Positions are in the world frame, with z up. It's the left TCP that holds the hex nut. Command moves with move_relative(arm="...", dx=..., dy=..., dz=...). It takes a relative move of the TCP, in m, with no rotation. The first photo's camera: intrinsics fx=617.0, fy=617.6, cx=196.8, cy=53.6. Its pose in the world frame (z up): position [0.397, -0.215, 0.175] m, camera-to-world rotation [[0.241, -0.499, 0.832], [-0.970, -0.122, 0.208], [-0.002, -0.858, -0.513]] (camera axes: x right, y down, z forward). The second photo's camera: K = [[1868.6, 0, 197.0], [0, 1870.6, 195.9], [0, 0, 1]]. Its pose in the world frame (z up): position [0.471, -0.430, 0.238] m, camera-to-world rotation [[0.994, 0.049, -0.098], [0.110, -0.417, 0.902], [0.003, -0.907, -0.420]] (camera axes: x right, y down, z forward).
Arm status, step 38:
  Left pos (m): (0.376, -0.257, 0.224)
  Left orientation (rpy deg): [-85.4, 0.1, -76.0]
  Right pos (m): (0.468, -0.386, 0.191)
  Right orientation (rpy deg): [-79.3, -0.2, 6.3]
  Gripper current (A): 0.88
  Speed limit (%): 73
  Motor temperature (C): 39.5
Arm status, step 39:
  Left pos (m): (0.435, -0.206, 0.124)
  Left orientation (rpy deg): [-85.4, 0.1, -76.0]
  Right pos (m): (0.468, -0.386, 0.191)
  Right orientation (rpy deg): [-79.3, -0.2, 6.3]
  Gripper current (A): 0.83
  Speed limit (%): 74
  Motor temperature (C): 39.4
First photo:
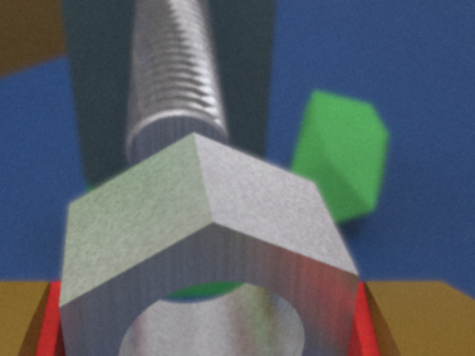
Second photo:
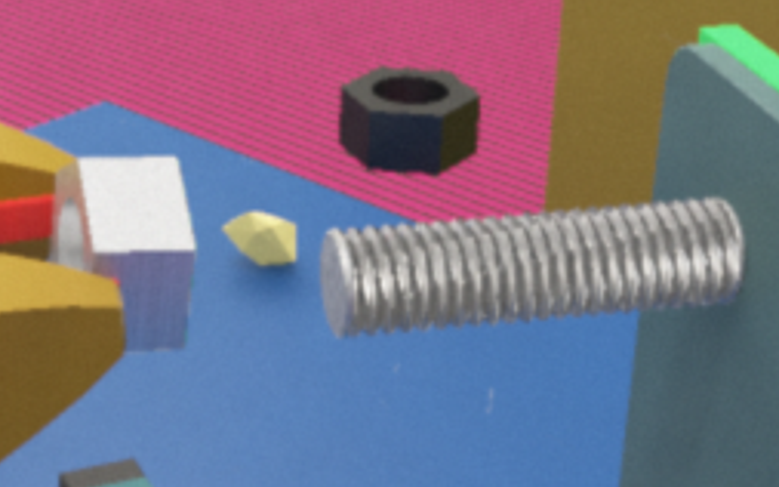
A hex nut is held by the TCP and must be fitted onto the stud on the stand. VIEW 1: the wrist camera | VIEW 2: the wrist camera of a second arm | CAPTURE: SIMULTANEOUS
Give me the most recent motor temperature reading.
39.4 C
